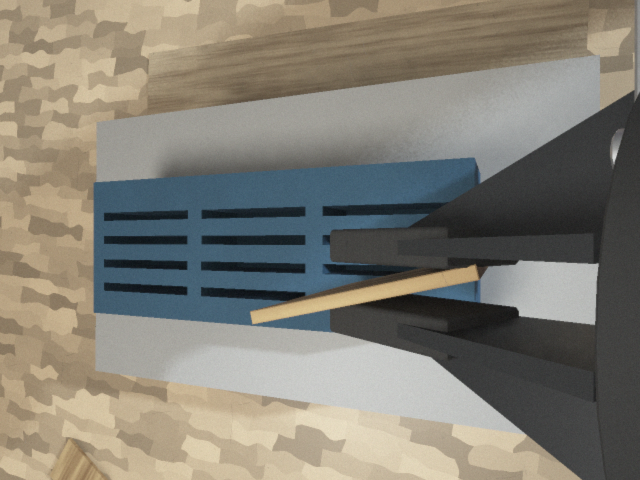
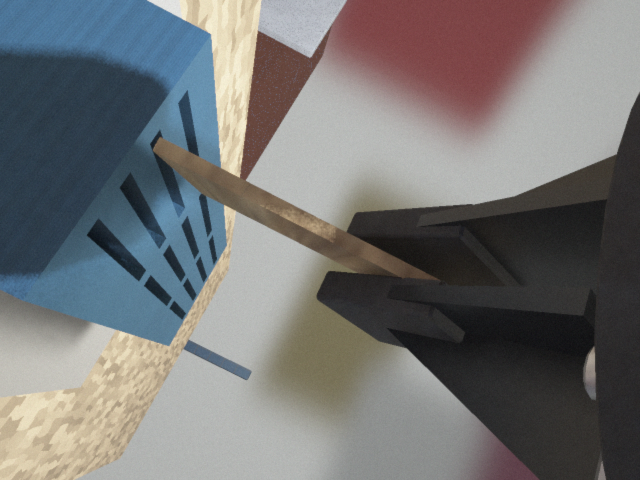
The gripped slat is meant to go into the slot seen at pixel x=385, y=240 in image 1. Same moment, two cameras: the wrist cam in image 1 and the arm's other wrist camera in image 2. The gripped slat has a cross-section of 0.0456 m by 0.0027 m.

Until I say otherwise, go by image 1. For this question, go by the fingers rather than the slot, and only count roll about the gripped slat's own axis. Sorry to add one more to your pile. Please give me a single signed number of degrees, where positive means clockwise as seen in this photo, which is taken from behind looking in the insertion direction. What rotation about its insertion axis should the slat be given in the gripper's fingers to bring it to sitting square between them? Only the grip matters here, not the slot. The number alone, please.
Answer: 13.5
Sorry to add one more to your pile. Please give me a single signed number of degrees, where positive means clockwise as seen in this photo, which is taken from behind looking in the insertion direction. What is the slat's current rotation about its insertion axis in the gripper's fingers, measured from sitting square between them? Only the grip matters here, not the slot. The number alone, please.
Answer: -13.5
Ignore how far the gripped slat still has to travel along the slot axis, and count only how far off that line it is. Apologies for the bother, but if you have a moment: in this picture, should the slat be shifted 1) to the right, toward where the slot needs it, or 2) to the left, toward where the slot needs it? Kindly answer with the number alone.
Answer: 2
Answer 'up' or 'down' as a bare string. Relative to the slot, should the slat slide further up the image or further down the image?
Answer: up
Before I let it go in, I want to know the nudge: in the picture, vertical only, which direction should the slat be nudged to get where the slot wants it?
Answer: Up
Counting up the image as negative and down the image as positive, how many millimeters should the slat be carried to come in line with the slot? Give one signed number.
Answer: -10.8 mm
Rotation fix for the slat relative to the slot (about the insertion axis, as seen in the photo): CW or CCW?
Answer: CW
